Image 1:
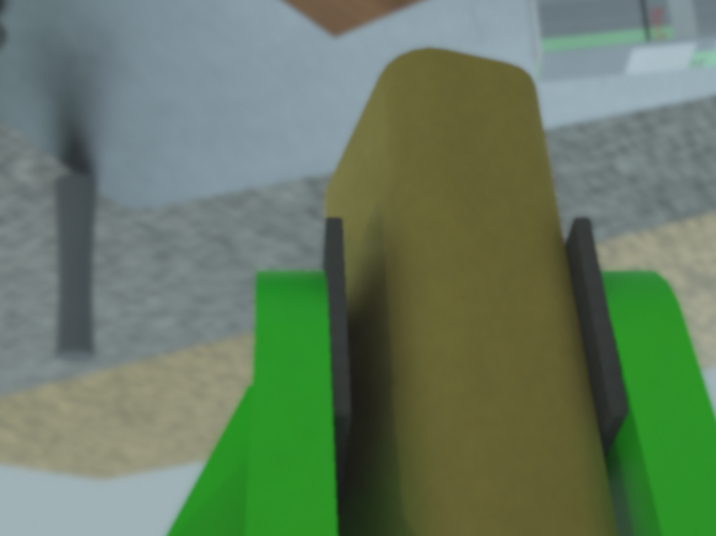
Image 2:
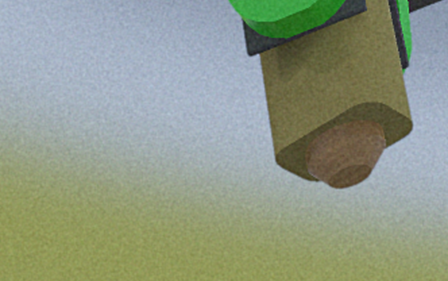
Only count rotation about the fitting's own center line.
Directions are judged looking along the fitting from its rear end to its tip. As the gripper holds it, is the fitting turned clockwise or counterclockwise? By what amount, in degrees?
15° clockwise

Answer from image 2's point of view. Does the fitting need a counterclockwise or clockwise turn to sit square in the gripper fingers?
clockwise
